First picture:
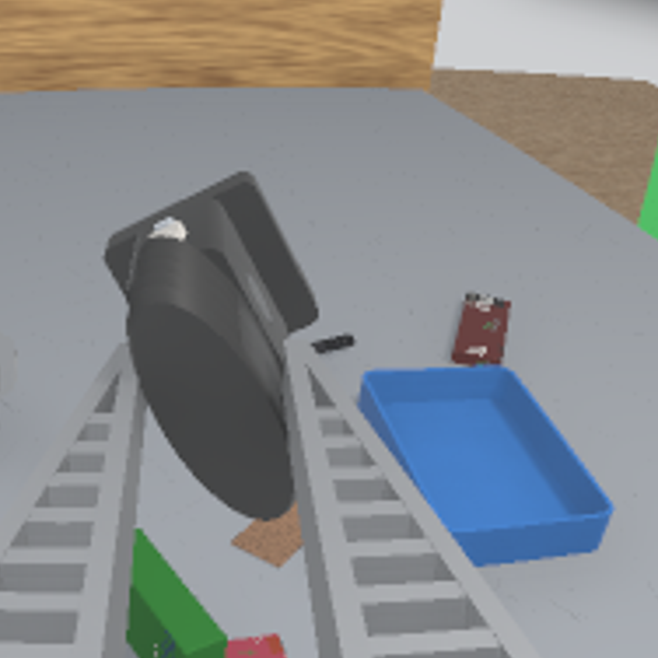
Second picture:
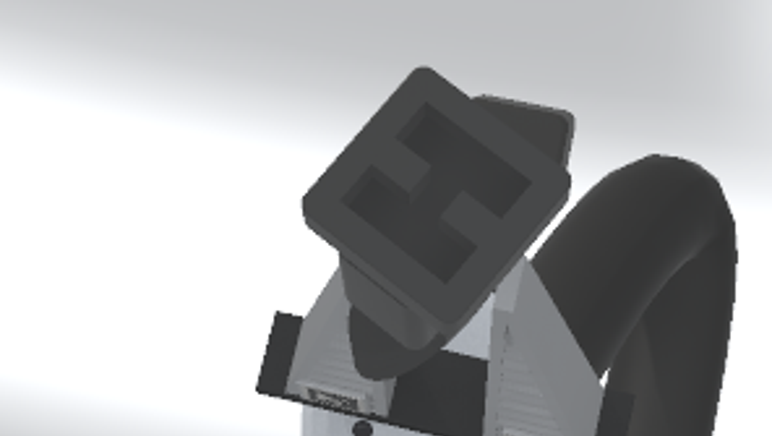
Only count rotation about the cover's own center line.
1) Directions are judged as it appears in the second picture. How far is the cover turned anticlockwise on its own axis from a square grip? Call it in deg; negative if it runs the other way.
-26
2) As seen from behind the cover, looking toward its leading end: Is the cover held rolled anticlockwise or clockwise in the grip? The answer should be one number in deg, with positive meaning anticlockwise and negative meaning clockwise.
26
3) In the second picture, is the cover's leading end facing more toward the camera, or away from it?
toward
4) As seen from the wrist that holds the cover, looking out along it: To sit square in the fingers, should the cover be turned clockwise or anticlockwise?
clockwise
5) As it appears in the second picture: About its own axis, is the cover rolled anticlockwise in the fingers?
no
